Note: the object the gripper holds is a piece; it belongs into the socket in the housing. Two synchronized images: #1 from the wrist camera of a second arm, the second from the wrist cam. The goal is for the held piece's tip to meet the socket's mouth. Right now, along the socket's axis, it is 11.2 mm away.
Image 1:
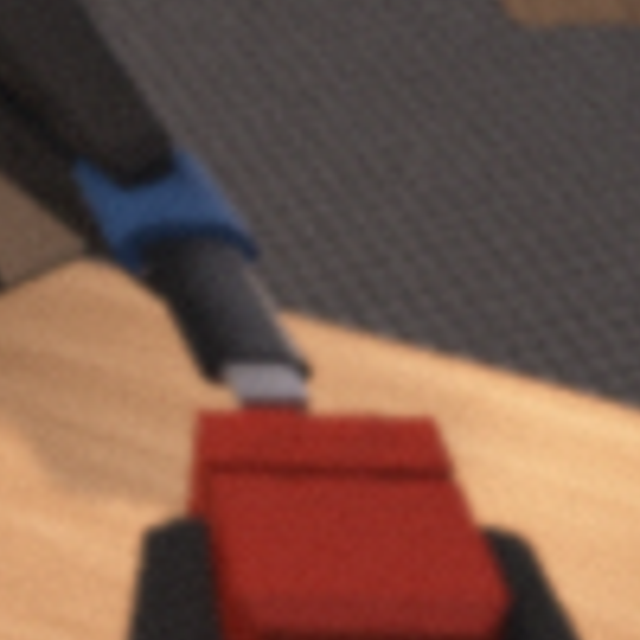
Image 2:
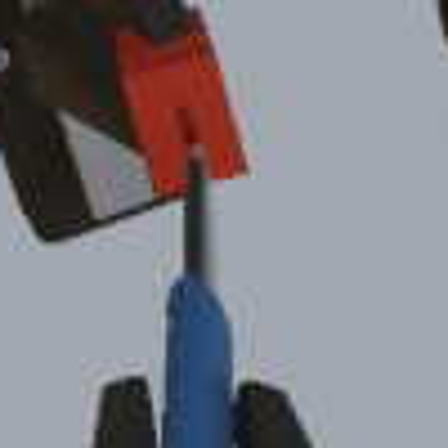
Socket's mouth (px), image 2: (186, 127)
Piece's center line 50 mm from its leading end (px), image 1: (159, 206)
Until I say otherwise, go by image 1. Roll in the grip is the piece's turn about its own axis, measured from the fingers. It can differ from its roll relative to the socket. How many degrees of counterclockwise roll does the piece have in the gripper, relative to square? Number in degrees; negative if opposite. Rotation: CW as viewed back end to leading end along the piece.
+22
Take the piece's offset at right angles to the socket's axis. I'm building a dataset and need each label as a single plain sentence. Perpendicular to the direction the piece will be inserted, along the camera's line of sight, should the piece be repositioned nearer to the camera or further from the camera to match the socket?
It should be repositioned further from the camera.
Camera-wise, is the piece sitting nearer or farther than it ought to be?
nearer
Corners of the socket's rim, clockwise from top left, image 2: (174, 107), (186, 104), (199, 146), (187, 150)
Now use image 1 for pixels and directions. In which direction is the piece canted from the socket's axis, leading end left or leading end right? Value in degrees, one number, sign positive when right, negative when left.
+6
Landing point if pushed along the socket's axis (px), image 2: (193, 131)
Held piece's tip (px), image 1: (275, 404)
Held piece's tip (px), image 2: (201, 164)
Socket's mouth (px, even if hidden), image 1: (306, 489)
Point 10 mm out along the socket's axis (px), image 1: (286, 419)
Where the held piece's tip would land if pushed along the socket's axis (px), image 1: (297, 482)
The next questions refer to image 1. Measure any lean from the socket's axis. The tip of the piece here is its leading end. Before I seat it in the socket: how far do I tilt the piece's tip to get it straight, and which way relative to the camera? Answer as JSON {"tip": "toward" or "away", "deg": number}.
{"tip": "away", "deg": 5}
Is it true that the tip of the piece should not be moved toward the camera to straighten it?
Yes
